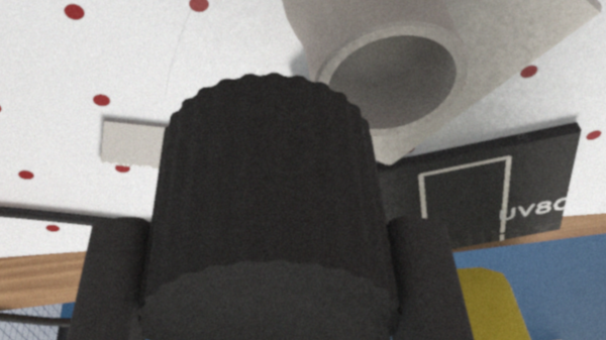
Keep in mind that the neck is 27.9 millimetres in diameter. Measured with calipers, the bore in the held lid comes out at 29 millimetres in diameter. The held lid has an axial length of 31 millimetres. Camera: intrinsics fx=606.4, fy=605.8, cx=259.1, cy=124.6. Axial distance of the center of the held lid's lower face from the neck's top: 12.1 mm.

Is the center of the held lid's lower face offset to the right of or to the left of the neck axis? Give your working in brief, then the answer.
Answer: Leading end at [267, 149], neck at [391, 85]
Gap along the axis ≈ 12.1 mm
Pushed straight on, it lands at [262, 97]
Its miss has a component of 129.2 px left
Scale that way ≈ 5.66 px/mm
Offset = 129.2 / 5.66 = 22.8 mm
Answer: Left
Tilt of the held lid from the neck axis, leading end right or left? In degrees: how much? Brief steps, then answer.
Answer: Leading end at [267, 149]
30 mm back along its center line: [269, 323]
If it were straight, that would be at [284, 322]
The difference has a component of 14.9 px left
At about 7.56 px/mm, that's 14.9 / 7.56 = 2.0 mm
Its back end leans asin(2.0 / 30) = 4° that way, so its leading end points right
Answer: 4° right
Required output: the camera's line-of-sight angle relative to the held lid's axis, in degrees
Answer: 49
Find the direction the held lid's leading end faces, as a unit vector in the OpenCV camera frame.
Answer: [0.00, -0.73, 0.68]
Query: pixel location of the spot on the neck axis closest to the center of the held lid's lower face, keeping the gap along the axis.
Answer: [407, 136]
